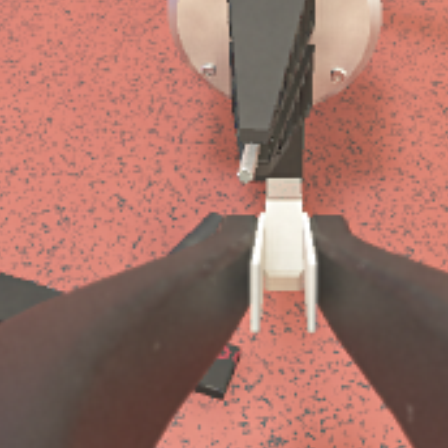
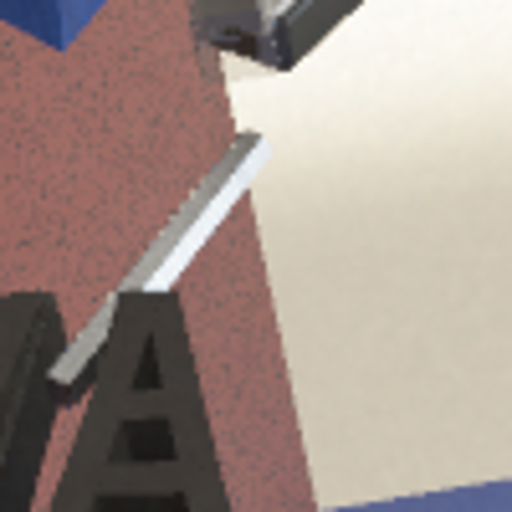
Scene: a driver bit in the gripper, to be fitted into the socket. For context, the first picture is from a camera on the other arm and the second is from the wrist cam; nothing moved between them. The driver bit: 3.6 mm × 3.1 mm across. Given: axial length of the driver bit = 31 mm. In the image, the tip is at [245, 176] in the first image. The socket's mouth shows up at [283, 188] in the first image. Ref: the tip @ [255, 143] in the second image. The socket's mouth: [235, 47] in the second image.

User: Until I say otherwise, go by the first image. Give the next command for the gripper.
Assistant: Swing the driver bit's back end 2° left and 32° to the near side, pivoting on its tip. Twist it 18° clockwise, as seen from its back end. Move the driver bit 8.3 mm right. Then guide it straight in.
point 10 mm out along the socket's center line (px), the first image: [283, 153]
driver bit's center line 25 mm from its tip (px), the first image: [252, 148]
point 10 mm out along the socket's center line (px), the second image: [242, 122]
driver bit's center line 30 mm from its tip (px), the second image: [63, 386]
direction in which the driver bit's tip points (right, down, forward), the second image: [0.38, -0.61, 0.70]
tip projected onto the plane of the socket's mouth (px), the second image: [253, 121]
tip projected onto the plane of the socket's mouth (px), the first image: [244, 187]
